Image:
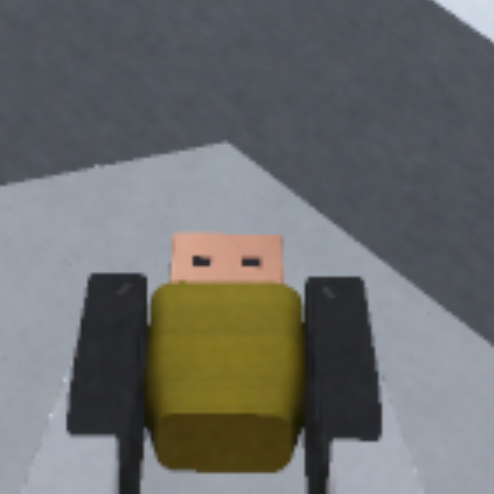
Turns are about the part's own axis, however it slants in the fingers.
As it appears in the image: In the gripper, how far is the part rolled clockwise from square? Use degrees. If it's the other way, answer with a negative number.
0
